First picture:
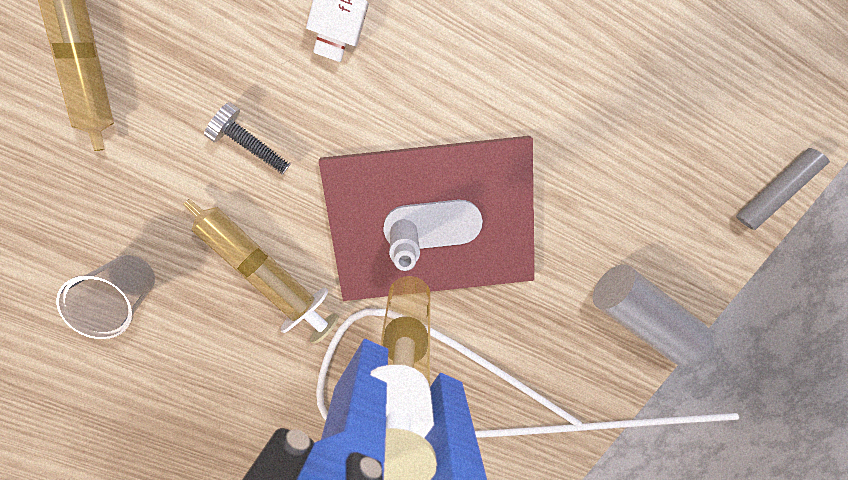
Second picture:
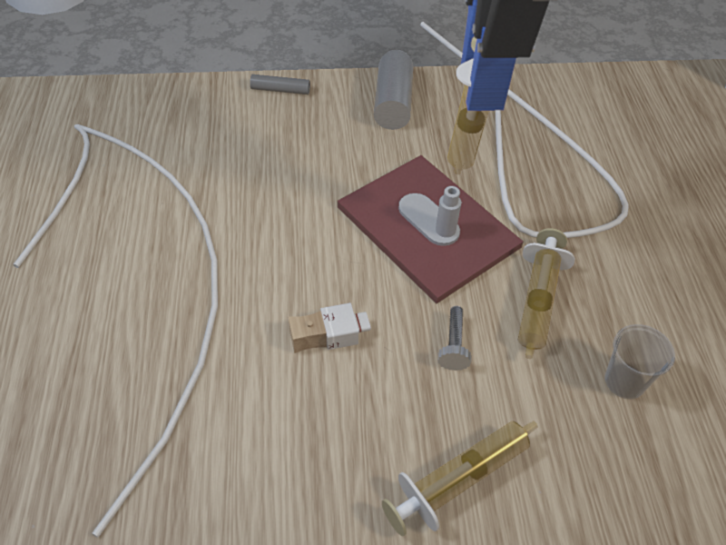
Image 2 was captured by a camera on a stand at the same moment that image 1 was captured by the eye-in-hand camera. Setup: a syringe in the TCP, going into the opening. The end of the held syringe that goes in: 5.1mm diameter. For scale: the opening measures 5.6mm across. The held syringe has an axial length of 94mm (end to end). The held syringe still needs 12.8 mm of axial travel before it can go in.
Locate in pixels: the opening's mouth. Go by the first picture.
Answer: (405, 261)
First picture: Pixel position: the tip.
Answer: (410, 281)
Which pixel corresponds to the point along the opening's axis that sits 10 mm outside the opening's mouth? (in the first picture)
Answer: (405, 270)
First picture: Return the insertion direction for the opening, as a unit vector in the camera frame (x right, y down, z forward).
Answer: [-0.05, -0.37, 0.93]
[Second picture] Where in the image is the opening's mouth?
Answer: (452, 191)
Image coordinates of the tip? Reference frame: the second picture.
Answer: (457, 172)
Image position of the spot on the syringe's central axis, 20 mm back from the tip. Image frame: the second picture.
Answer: (463, 148)
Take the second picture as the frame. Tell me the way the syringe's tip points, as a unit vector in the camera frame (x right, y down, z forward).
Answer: [-0.08, 0.58, 0.81]
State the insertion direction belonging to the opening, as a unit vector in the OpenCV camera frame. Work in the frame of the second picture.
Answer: [-0.03, 0.62, 0.78]
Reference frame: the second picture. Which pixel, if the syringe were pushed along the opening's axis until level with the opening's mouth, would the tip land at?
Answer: (454, 187)
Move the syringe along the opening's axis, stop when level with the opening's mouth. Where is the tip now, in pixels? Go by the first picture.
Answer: (410, 268)
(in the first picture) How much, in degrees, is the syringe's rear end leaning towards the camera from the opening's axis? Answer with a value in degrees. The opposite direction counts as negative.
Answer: -1
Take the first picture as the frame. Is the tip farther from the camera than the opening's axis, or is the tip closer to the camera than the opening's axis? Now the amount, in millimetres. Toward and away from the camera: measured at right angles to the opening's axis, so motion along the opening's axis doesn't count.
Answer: 4 mm farther
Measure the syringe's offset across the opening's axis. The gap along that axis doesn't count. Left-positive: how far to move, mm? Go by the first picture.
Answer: 2 mm
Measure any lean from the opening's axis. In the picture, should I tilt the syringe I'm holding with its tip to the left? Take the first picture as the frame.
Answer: Yes
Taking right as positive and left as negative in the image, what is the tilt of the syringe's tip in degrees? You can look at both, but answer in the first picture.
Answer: 4°
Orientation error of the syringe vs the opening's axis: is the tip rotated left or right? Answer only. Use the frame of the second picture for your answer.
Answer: Left
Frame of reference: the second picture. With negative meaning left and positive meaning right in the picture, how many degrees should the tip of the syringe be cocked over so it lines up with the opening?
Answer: 3°
